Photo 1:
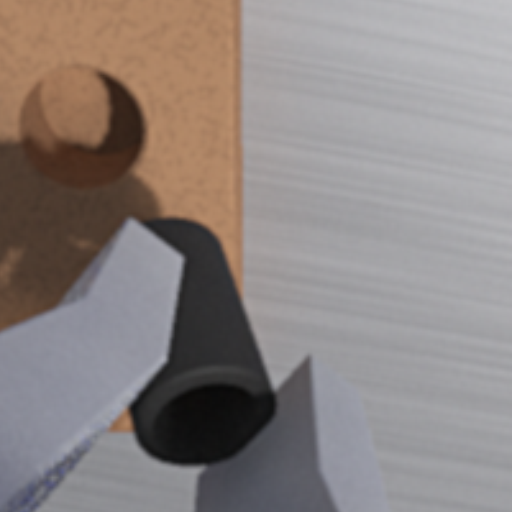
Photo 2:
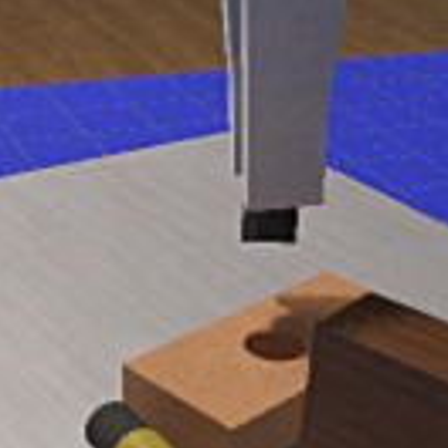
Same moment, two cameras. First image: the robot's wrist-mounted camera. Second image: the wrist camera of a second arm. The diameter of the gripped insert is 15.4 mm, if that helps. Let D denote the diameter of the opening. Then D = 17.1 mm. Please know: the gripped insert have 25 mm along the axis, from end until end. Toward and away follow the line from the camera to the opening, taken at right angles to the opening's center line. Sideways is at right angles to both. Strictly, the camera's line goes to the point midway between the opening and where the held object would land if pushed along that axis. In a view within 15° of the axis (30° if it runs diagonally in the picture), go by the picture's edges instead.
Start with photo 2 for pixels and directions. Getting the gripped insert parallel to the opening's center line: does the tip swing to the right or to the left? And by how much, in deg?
3° left
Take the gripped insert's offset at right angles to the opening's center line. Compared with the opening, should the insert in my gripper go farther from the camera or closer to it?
It should go closer to the camera.
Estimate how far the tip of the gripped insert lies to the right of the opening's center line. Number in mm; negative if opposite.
-4.8
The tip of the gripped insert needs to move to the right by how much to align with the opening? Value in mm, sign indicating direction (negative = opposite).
4.8
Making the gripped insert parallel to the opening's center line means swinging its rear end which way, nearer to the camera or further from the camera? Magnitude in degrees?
25° nearer
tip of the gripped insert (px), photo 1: x=161, y=268
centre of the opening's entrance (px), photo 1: x=79, y=131
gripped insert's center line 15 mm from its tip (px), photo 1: x=187, y=357
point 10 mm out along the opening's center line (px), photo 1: x=64, y=156
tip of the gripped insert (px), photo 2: x=268, y=242
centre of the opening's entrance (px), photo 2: x=275, y=344
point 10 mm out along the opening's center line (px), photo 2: x=279, y=312
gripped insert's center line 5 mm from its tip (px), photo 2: x=269, y=224
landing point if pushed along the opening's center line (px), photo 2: x=261, y=315
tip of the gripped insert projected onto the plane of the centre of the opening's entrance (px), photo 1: x=183, y=197
